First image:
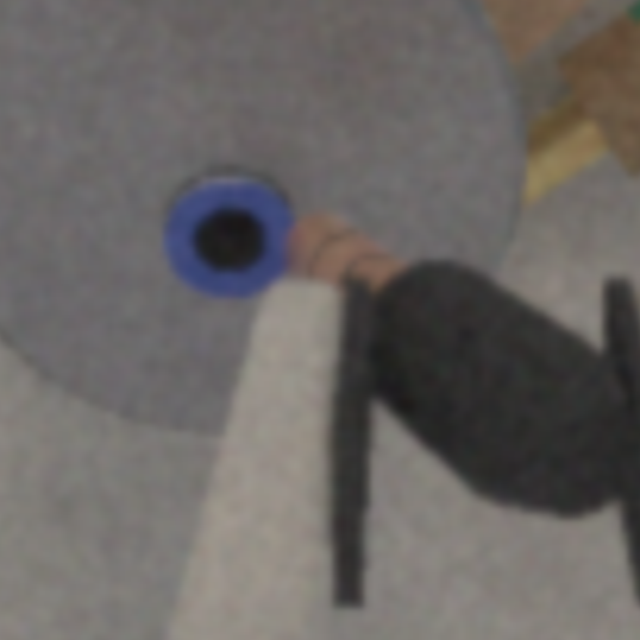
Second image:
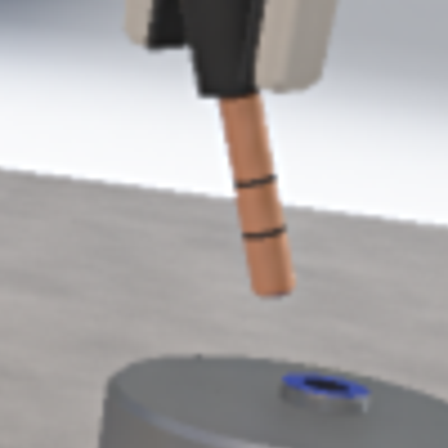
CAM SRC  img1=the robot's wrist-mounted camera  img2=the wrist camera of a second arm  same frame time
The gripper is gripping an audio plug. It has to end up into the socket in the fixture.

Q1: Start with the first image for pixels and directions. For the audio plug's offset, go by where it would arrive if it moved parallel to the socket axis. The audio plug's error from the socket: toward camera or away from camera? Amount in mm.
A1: Toward camera, 4.5 mm.
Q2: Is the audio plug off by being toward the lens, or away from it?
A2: Toward the lens, 4.5 mm.
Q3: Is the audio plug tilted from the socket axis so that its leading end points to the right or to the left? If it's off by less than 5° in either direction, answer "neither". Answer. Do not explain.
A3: Left
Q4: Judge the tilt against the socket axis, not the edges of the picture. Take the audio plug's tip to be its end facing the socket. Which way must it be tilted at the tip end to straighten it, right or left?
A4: right
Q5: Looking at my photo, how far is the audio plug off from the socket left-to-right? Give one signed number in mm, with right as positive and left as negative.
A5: +7.6 mm
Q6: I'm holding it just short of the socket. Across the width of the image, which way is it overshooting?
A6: To the right.
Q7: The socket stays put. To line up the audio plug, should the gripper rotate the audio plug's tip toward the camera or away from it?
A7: Rotate the tip 14° toward the camera.
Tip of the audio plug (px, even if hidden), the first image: x=317, y=247
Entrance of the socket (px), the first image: x=230, y=240
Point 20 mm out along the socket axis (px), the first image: x=239, y=353
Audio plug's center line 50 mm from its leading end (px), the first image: x=546, y=429
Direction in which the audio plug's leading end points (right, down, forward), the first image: [-0.32, -0.21, 0.92]
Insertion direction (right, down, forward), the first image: [-0.13, -0.46, 0.88]
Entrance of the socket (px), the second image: x=325, y=385
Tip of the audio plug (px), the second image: x=275, y=294
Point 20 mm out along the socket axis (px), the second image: x=345, y=247
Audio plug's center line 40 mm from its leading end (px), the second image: x=225, y=19
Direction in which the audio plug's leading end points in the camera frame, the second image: [0.19, 0.97, 0.11]
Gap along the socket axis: 11.9 mm
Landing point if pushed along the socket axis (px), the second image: x=264, y=375
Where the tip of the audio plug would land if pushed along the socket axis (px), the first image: x=307, y=186
